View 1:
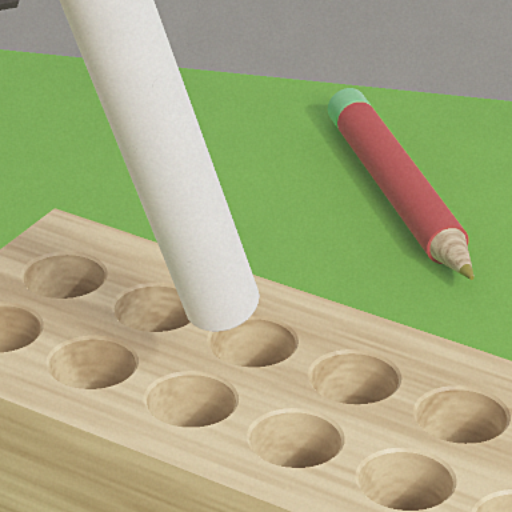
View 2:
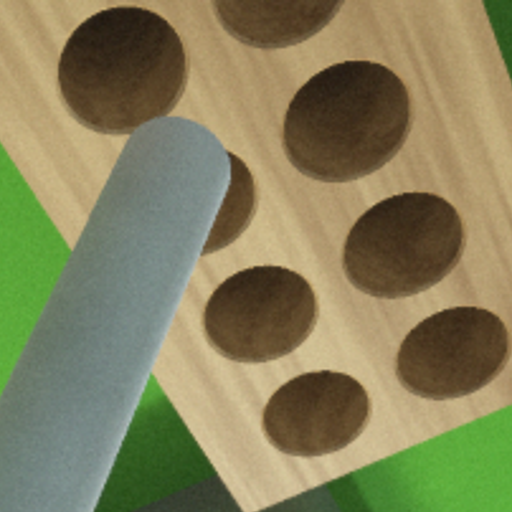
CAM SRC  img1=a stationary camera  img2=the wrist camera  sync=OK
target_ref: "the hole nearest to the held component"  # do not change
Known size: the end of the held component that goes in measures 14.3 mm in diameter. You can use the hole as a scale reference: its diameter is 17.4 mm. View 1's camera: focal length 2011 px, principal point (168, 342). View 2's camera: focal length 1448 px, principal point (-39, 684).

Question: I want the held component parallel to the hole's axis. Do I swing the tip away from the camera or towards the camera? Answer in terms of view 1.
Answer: towards

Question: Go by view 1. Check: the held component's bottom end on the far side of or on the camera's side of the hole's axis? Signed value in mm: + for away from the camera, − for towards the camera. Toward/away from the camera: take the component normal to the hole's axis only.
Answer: 1.2

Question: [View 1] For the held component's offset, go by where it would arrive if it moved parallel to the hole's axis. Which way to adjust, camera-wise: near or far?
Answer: Near.
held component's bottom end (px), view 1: (223, 306)
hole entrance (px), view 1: (191, 398)
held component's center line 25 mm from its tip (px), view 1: (188, 214)
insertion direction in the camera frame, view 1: [0.01, 0.82, 0.57]
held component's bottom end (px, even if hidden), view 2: (177, 163)
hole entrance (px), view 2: (121, 71)
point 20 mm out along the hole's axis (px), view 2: (131, 147)
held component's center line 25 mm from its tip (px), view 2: (123, 282)
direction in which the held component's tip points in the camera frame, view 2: [0.34, -0.77, 0.54]
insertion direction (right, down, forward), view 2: [0.01, -0.76, 0.65]
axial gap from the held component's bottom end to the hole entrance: 20.8 mm
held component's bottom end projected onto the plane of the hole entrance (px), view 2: (165, 83)
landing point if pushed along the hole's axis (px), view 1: (222, 395)

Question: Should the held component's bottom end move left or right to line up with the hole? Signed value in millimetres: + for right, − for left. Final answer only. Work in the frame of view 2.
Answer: -5.6
